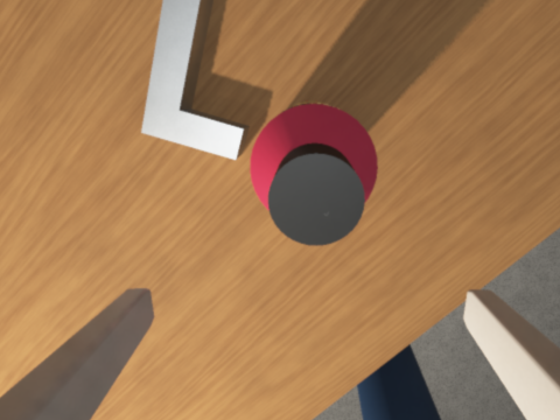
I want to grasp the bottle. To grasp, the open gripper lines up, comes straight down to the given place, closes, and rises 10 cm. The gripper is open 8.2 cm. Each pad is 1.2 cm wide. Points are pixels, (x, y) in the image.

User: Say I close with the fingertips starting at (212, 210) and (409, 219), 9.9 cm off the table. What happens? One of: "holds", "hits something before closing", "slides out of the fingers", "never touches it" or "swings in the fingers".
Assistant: slides out of the fingers
